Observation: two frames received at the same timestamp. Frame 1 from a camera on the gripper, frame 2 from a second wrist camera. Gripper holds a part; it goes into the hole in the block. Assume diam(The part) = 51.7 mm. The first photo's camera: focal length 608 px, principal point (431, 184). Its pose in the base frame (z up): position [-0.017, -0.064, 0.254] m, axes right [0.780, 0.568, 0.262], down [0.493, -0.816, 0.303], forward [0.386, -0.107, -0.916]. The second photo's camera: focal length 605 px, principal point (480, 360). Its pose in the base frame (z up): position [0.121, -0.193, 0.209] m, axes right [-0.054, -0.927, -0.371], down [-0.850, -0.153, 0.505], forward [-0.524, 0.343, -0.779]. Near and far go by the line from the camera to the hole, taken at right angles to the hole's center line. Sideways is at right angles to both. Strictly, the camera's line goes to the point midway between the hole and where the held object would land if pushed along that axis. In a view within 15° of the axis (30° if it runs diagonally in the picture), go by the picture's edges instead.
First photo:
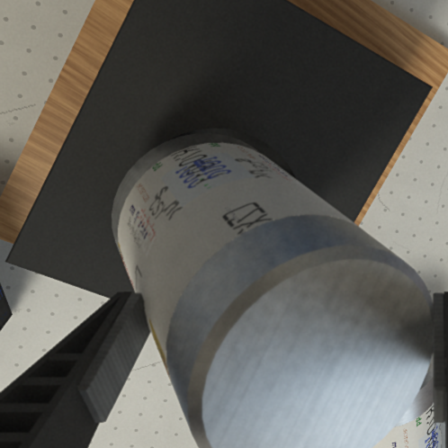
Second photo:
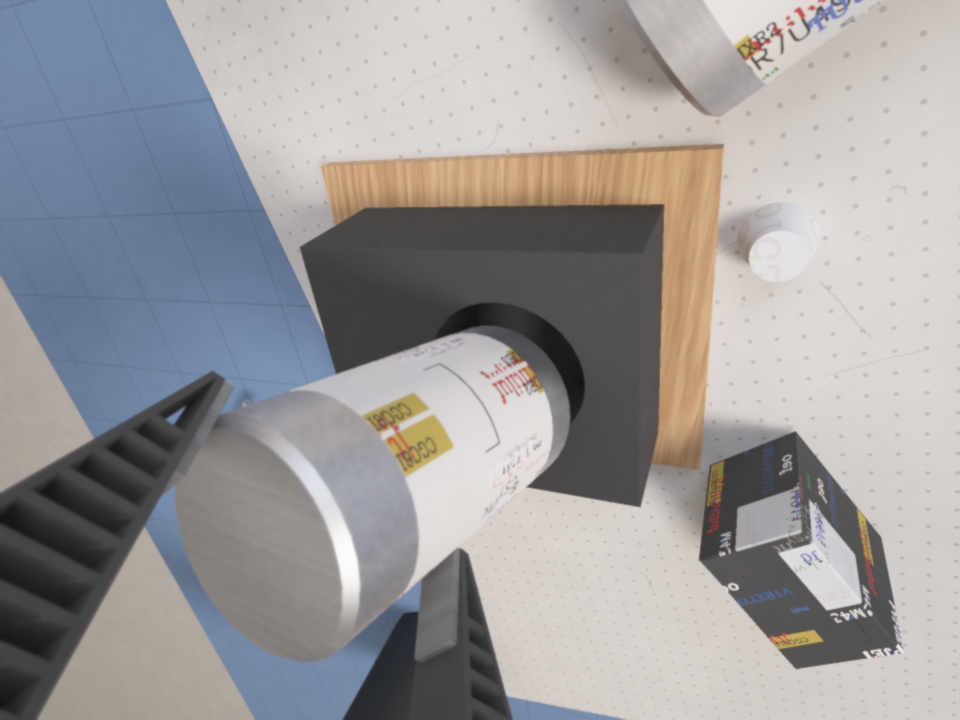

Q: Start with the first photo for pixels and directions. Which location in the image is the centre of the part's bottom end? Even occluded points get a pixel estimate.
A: (201, 211)
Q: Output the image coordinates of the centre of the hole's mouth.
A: (218, 207)
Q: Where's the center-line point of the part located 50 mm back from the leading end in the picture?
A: (252, 274)
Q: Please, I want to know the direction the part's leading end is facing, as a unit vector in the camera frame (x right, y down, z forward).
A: [-0.55, -0.29, 0.78]
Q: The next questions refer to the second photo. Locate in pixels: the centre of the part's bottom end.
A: (498, 402)
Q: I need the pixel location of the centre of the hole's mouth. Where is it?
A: (504, 375)
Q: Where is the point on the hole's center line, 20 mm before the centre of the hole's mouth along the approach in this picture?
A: (482, 410)
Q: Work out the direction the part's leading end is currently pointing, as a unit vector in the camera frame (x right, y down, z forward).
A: [0.52, -0.23, 0.83]
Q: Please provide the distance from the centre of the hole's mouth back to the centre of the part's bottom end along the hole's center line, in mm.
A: 9 mm
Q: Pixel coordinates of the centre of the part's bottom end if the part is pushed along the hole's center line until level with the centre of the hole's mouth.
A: (507, 388)
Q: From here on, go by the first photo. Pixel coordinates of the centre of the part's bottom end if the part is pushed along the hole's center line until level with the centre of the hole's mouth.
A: (204, 202)
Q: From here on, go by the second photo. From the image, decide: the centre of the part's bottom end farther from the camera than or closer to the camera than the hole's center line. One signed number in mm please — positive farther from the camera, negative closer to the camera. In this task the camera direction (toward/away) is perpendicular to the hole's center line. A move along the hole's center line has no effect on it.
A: 4
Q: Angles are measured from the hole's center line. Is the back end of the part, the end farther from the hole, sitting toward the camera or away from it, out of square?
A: Toward the camera
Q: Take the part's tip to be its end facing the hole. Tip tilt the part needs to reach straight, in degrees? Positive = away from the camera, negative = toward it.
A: -10°
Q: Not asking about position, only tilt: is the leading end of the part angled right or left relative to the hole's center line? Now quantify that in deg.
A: right, 16°
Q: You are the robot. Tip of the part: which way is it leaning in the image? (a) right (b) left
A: a
